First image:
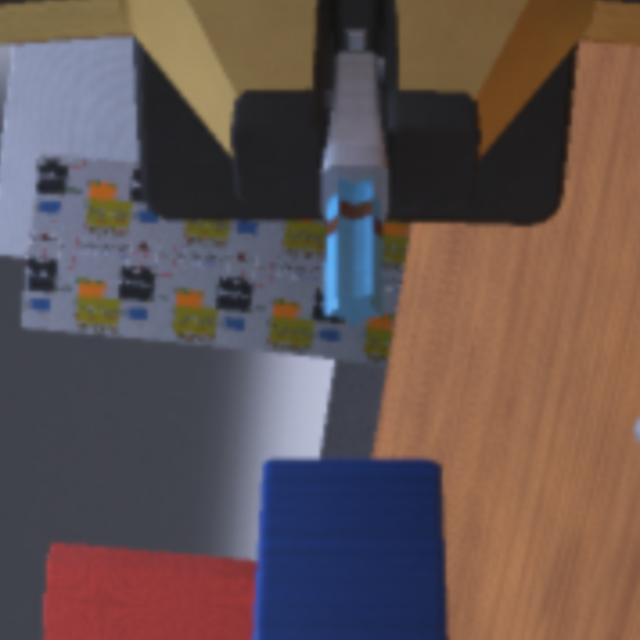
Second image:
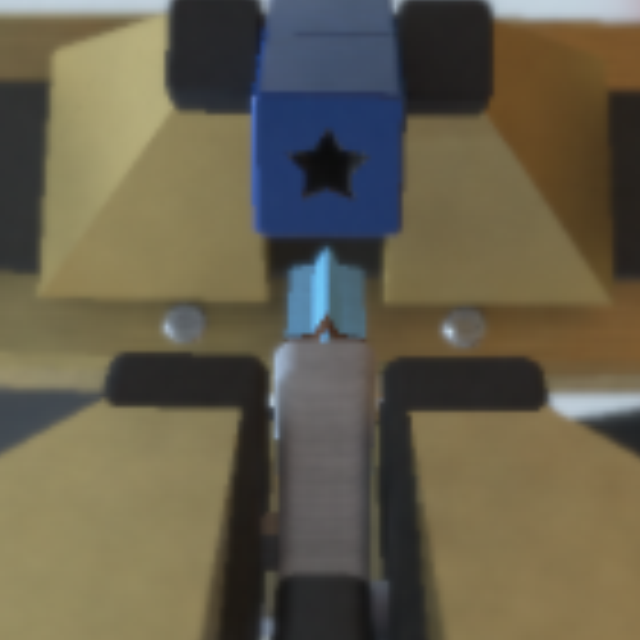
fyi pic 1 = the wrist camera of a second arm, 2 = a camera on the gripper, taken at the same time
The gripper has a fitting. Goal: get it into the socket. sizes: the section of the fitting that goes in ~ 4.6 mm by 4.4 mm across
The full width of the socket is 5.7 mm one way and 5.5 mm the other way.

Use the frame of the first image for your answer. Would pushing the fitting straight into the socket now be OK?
Yes. It's lined up and straight, so push it straight in.
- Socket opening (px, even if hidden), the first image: (351, 503)
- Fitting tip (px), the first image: (353, 309)
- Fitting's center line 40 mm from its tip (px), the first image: (356, 27)
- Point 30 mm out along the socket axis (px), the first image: (354, 203)
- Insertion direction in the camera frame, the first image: [-0.01, 0.87, -0.49]
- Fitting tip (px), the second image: (326, 278)
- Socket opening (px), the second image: (328, 167)
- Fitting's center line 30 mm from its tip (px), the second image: (323, 592)
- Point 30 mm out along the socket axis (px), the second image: (325, 382)
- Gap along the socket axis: 17.7 mm
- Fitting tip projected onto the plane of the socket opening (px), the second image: (328, 167)
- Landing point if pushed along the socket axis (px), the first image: (351, 503)
